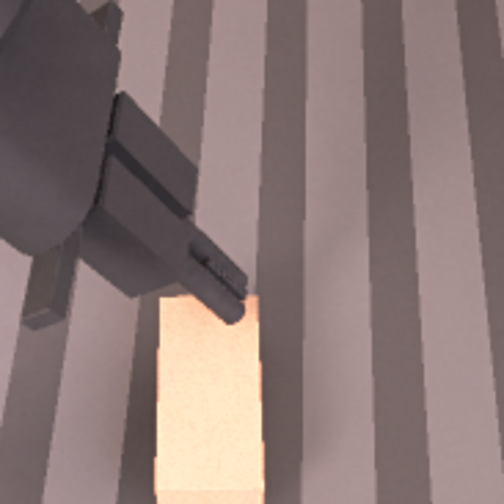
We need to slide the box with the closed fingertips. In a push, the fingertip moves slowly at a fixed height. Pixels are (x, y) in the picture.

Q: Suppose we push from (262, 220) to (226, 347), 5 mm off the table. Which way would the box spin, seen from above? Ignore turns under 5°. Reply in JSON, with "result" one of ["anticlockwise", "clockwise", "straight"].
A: {"result": "straight"}

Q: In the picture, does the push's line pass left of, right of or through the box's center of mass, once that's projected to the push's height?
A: Through it

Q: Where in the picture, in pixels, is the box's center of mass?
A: (209, 402)
